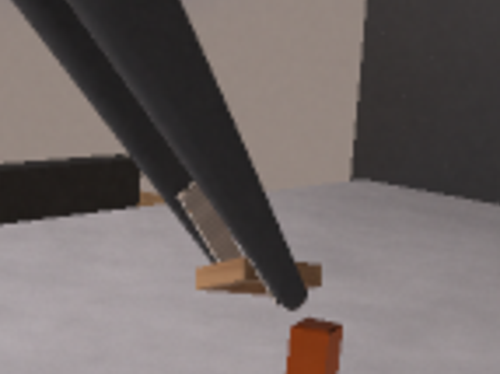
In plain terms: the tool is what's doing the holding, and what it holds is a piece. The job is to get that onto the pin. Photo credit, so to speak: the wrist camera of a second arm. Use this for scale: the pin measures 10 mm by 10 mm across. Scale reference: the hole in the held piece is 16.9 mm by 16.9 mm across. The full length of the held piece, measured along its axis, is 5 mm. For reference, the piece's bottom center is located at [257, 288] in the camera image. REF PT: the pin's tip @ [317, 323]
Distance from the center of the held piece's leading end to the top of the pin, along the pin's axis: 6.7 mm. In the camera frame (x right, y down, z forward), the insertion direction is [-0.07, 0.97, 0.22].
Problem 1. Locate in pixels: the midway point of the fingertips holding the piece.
[260, 282]
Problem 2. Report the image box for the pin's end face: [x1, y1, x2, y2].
[294, 317, 340, 330]
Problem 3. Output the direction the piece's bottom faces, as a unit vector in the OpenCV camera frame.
[-0.01, 0.99, -0.15]
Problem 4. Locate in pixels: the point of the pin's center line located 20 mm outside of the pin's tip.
[326, 243]
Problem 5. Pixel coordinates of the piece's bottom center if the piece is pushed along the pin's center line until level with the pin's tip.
[255, 314]
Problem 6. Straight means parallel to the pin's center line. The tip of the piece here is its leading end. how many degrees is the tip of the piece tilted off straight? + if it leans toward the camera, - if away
+20.5°
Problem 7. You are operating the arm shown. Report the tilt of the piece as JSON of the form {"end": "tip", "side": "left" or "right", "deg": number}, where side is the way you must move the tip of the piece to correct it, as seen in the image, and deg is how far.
{"end": "tip", "side": "left", "deg": 5.9}
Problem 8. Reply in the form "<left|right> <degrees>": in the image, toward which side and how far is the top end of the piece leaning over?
left 5.9
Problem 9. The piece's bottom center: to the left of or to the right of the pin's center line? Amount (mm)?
15.5 mm left
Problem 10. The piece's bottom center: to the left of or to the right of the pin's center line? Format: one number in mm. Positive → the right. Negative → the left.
-15.5
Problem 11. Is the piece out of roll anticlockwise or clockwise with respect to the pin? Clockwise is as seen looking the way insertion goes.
Clockwise
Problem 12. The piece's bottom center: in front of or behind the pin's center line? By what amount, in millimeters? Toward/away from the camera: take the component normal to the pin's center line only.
Can't tell exactly from this view: probably between 9.0 mm in front and 6.0 mm behind. A closer look or another angle would help.
